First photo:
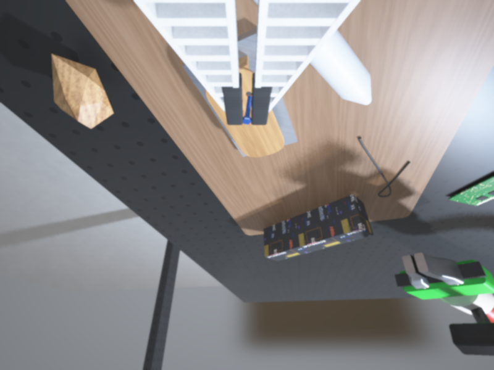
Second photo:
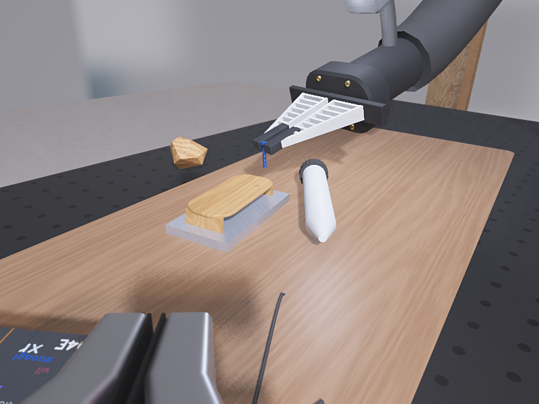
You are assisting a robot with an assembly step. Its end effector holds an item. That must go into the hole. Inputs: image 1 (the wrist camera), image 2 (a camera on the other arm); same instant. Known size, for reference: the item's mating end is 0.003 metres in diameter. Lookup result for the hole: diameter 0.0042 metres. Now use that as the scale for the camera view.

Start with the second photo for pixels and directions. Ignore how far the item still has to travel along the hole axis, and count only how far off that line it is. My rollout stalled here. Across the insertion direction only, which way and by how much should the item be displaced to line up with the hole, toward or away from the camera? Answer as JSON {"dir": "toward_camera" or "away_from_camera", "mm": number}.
{"dir": "toward_camera", "mm": 4.6}

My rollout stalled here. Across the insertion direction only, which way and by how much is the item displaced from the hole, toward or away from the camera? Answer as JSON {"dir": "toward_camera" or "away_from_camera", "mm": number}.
{"dir": "away_from_camera", "mm": 4.6}

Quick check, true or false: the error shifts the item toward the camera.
False

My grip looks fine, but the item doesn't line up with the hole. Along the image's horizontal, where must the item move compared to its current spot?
To the left of it.

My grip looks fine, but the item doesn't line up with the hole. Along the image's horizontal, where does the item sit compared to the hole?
To the right of it.

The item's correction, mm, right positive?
-6.6 mm

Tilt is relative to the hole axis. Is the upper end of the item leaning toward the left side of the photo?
Yes

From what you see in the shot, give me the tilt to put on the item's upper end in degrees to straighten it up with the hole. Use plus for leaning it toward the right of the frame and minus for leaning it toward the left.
4°

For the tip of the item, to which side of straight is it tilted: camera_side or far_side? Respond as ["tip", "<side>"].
["tip", "camera_side"]

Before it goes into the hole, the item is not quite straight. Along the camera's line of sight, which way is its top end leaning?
Away from the camera

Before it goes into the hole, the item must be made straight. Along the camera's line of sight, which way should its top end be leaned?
Toward the camera
